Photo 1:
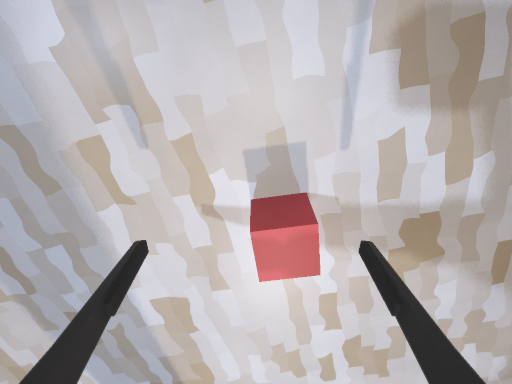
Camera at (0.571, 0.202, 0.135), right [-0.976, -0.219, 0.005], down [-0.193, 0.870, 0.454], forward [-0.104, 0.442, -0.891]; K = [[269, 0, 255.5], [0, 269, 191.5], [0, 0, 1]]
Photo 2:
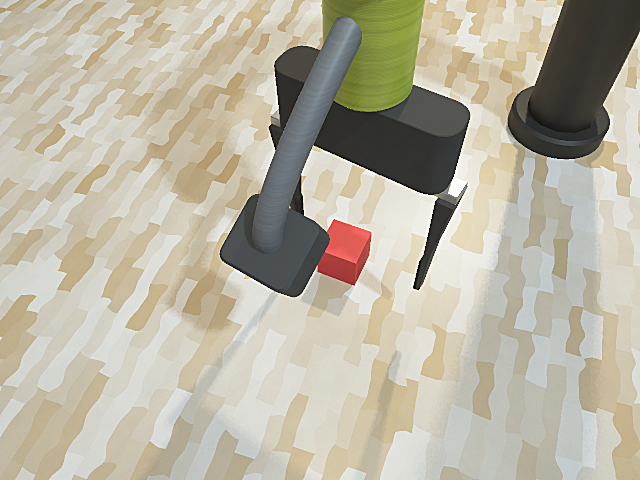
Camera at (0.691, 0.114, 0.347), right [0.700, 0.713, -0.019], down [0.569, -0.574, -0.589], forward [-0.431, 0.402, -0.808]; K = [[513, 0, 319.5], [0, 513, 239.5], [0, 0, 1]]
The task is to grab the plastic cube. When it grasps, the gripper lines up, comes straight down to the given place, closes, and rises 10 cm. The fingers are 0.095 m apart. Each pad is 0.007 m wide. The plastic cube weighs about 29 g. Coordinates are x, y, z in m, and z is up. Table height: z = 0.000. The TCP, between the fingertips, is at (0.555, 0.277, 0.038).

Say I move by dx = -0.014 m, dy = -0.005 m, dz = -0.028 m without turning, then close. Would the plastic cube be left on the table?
No
